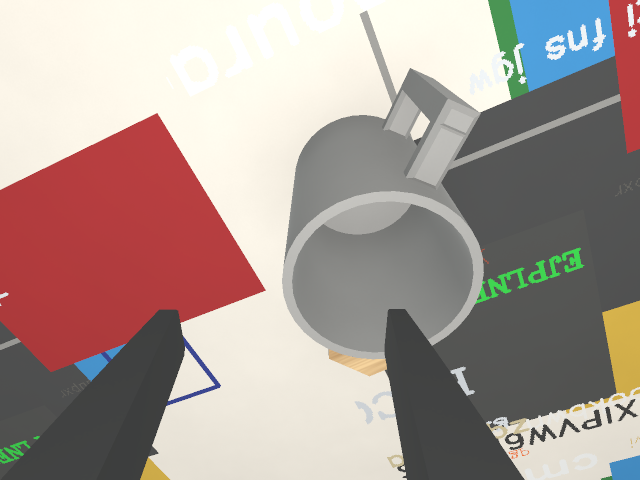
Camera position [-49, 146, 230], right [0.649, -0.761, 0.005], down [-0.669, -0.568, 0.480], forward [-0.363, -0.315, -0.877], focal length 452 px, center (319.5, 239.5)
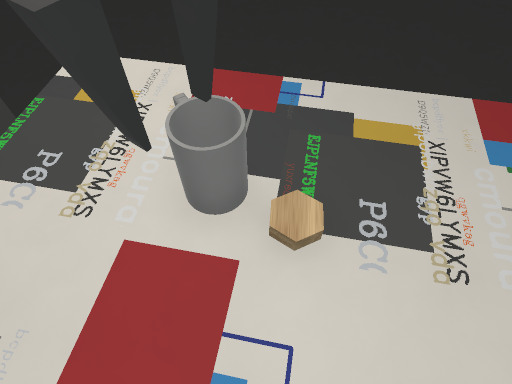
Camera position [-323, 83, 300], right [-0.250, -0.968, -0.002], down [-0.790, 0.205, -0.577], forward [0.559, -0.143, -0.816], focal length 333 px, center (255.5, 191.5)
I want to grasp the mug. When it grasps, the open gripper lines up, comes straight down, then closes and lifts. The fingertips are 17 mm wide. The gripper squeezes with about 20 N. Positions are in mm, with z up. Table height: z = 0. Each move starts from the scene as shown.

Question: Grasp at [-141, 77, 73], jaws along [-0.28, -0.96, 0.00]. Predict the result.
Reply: It slips out as the fingers close.

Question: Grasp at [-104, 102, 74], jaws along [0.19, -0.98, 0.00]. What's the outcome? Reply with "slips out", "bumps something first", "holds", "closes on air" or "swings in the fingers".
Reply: holds

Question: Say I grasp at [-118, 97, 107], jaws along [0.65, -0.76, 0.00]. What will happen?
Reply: The fingers miss it, and close on air.

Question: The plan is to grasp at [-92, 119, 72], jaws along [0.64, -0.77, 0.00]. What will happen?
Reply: A finger hits the mug on the way in.

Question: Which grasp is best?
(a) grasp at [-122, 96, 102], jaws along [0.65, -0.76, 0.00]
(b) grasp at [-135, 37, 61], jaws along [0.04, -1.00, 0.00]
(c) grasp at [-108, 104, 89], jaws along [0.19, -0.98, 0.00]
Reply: (c)
